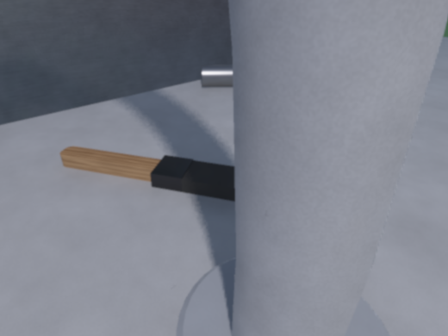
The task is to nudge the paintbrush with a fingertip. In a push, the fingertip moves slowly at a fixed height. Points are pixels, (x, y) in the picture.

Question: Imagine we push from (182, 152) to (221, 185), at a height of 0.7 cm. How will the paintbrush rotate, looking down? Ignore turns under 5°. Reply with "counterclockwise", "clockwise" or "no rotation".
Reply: clockwise
